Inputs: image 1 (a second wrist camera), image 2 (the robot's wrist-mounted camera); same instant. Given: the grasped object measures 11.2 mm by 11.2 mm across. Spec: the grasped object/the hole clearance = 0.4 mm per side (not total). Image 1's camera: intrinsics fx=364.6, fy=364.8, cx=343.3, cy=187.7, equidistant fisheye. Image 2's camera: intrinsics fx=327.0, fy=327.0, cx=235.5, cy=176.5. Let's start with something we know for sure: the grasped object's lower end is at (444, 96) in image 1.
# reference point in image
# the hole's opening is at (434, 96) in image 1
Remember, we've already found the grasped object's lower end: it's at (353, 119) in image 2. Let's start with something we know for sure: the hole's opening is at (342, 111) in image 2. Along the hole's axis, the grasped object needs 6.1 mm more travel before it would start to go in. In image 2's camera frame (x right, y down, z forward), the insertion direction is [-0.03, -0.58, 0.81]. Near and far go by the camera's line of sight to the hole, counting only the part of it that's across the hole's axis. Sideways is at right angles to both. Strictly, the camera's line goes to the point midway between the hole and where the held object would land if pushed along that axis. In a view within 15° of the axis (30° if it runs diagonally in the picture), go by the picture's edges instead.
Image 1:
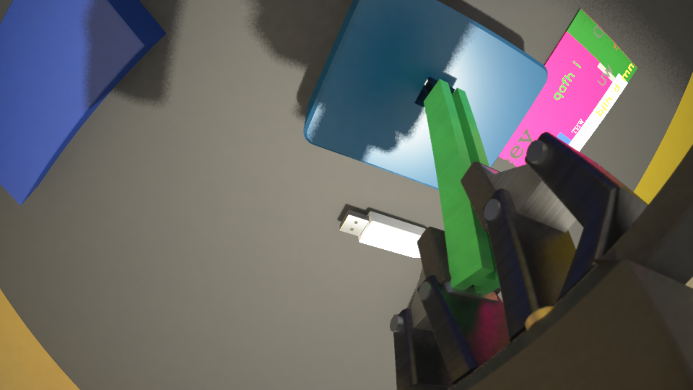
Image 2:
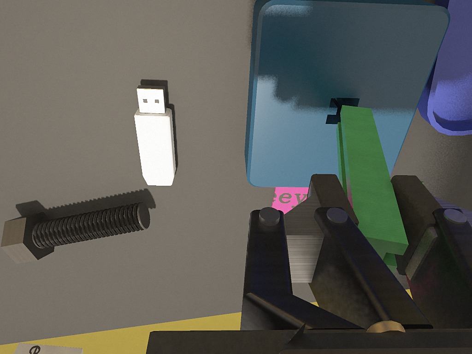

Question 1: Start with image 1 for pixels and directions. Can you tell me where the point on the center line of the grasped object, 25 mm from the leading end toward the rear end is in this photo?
(456, 141)

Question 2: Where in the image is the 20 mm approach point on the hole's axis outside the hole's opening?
(449, 118)

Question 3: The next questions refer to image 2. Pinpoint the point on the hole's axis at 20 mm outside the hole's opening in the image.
(358, 133)

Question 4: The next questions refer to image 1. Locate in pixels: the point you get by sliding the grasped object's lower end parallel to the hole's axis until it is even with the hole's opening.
(439, 90)

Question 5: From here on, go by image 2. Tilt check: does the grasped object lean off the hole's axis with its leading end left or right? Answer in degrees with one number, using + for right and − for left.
11

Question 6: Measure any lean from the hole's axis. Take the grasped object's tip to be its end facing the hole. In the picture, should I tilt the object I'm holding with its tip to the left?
Yes

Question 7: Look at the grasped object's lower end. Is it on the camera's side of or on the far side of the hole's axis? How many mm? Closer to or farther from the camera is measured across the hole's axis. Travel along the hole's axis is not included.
2.5 mm to the far side

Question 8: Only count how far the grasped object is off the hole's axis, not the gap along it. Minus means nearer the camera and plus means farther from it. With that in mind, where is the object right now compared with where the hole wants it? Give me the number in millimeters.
+2.5 mm

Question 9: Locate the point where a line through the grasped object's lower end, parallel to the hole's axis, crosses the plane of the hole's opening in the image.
(348, 113)
